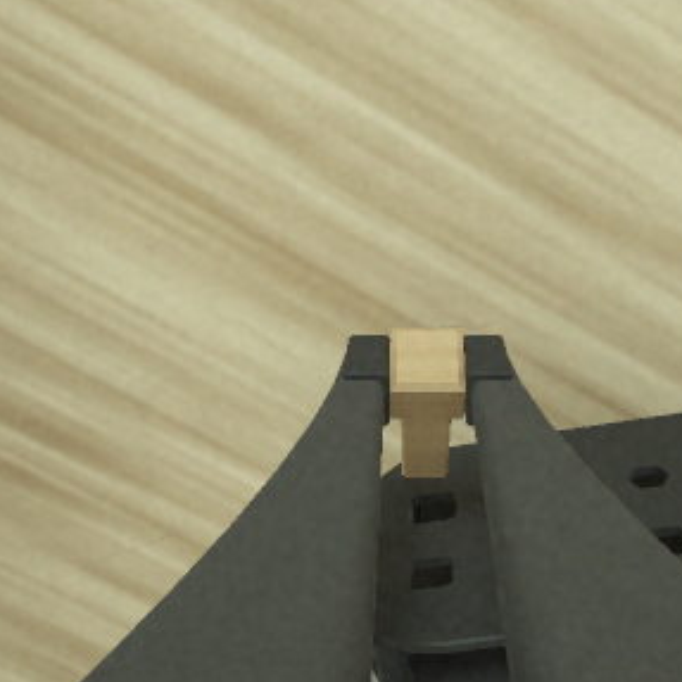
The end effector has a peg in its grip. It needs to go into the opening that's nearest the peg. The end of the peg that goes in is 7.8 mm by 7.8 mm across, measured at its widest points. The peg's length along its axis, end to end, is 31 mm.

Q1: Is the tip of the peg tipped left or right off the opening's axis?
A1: left
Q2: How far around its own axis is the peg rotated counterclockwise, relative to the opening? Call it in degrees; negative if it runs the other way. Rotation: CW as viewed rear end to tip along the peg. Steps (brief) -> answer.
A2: Across its tip, its midline runs from (401, 457) to (447, 457)
Matched to the opening, that would run from (401, 457) to (447, 456)
So it's rolled about 0°
Answer: 0
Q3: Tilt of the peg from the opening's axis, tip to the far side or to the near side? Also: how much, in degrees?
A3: 31° to the far side
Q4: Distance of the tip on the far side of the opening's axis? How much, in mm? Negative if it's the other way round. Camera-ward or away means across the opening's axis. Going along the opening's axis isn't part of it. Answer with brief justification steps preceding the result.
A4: Tip at (424, 457), opening at (433, 507)
Gap along the axis ≈ 12.1 mm
Pushed straight in, it lands at (437, 516)
Its miss has a component of 9.6 px to the near side
Scale that way ≈ 3.36 px/mm
Offset = 9.6 / 3.36 = 2.9 mm
Answer: -2.9
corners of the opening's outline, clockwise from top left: (411, 496), (456, 490), (456, 518), (409, 524)
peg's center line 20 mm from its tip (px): (426, 394)
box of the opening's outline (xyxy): [409, 490, 456, 524]
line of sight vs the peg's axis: 28°
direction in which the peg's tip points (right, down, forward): [0.00, 0.66, 0.75]
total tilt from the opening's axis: 32°
